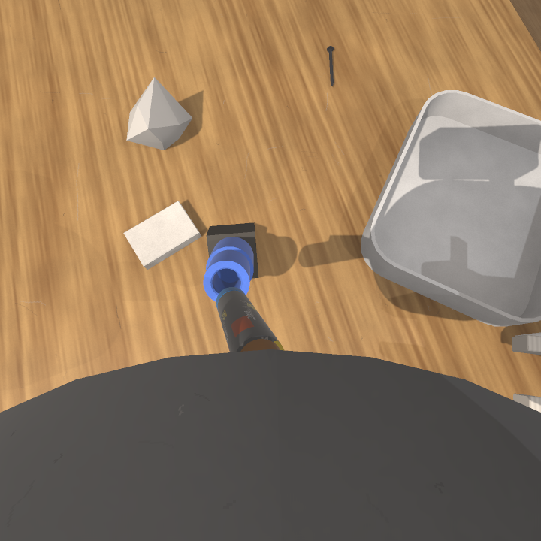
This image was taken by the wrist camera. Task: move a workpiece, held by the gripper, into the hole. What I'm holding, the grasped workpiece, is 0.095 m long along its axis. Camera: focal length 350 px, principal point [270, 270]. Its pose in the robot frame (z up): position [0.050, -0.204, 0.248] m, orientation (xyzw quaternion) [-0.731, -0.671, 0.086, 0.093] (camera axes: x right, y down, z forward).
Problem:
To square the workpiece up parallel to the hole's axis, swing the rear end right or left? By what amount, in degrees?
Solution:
left, 8°

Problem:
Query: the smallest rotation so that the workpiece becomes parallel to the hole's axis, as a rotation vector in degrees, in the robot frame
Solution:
[9, 7, -6]

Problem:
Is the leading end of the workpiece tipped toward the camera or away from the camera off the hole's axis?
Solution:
away

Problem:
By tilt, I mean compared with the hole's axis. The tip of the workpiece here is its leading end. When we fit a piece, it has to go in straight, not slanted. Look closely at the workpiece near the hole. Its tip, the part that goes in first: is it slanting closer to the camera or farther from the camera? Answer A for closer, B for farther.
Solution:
B

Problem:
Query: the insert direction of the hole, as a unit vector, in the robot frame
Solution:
[-0.51, 0.00, -0.86]

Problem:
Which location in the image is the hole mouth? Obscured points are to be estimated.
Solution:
[226, 283]

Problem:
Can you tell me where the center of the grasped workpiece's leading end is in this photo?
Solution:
[231, 301]

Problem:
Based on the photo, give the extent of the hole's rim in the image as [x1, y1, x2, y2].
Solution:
[212, 269, 241, 296]

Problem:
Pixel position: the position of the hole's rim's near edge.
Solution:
[229, 269]

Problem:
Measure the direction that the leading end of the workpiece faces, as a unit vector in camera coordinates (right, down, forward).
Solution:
[-0.22, -0.14, 0.97]

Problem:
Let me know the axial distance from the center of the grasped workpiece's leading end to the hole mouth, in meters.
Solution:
0.030 m

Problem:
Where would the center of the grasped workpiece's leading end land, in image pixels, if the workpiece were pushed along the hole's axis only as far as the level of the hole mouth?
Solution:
[234, 282]

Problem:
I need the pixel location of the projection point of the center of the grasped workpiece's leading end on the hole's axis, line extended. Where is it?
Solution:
[221, 302]
